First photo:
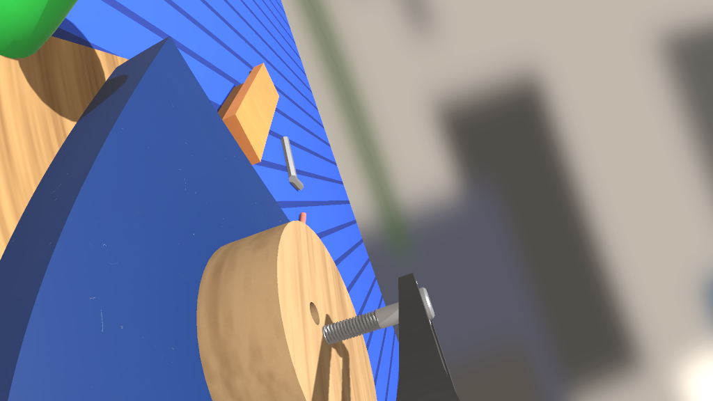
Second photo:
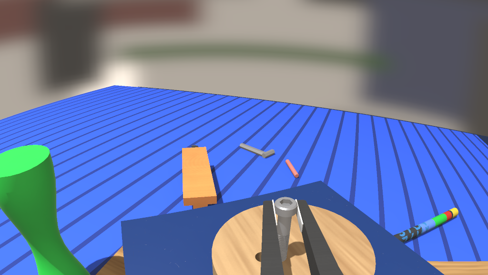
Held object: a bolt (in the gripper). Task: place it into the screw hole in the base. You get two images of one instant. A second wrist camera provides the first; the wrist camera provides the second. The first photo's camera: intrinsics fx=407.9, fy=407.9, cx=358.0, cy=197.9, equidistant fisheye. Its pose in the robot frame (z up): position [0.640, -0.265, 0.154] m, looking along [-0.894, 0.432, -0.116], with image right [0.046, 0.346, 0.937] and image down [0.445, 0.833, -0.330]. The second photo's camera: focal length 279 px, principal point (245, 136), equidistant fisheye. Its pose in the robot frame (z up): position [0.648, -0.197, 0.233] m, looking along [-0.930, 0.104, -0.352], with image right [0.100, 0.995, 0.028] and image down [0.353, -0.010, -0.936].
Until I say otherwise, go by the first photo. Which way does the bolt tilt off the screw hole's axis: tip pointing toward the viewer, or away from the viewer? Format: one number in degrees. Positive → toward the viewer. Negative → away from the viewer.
-1
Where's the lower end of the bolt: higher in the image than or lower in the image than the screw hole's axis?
lower
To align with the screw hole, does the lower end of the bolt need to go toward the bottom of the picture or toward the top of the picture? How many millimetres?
up, 9.4 mm
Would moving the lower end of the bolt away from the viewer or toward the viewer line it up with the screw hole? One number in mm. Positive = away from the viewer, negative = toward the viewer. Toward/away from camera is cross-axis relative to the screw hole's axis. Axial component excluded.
-5.6
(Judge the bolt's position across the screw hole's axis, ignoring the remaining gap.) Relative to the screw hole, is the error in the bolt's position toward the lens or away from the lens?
Away from the lens
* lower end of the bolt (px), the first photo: (326, 335)
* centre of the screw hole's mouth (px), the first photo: (314, 313)
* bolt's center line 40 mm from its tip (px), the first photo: (425, 303)
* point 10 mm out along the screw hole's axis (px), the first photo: (339, 306)
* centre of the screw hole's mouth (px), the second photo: (262, 257)
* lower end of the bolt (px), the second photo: (280, 257)
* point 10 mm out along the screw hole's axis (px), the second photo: (263, 245)
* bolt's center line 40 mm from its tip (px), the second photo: (285, 205)
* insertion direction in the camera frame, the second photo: [-0.03, 0.94, 0.35]
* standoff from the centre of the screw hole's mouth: 0.2 mm
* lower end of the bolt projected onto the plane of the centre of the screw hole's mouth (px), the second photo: (280, 257)
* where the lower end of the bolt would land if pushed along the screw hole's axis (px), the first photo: (325, 335)
